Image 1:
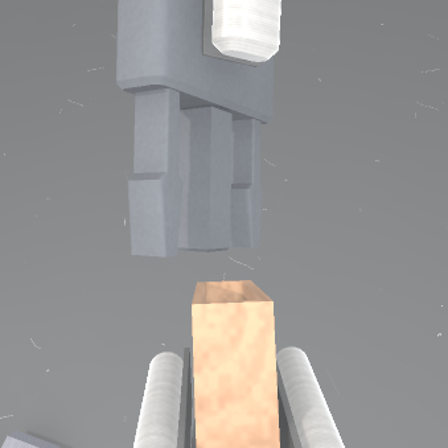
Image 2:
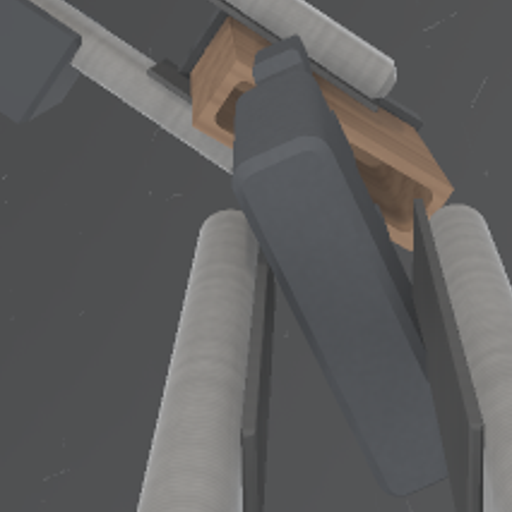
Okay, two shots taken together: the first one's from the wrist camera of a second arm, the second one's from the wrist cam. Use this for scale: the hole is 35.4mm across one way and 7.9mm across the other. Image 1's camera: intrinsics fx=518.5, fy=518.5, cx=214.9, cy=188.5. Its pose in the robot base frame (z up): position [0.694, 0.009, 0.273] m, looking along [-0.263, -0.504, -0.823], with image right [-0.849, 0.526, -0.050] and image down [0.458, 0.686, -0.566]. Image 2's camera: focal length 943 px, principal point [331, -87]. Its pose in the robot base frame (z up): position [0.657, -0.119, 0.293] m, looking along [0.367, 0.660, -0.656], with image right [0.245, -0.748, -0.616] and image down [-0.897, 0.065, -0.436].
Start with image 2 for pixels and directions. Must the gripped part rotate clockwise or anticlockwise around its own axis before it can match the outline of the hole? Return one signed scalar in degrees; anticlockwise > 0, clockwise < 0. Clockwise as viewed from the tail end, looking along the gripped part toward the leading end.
32

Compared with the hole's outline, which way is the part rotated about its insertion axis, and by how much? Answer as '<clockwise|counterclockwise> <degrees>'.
clockwise 32
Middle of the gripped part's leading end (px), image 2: [321, 139]
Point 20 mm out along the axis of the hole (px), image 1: [222, 179]
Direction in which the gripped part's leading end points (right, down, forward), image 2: [-0.08, -0.16, 0.98]
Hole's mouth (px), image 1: [227, 289]

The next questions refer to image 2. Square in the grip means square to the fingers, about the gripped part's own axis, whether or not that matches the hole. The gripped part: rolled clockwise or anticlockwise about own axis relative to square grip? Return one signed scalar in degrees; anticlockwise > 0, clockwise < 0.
23
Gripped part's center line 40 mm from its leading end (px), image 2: [351, 301]

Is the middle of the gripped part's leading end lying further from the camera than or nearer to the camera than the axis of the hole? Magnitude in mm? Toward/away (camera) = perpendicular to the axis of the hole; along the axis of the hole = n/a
Nearer, 6.3 mm
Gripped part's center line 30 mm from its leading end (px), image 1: [206, 77]
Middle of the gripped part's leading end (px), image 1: [203, 250]
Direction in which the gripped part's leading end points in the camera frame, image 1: [-0.01, 1.00, -0.05]
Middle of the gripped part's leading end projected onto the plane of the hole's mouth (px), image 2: [314, 120]
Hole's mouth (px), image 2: [326, 158]
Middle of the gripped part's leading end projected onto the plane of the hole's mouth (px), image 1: [205, 293]
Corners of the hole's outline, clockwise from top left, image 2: [240, 77], [437, 193], [408, 236], [210, 122]
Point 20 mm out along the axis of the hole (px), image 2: [350, 221]

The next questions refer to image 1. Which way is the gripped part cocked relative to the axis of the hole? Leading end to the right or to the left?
Left

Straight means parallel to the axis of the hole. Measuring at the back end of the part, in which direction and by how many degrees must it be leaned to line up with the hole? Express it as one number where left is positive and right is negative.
+3°
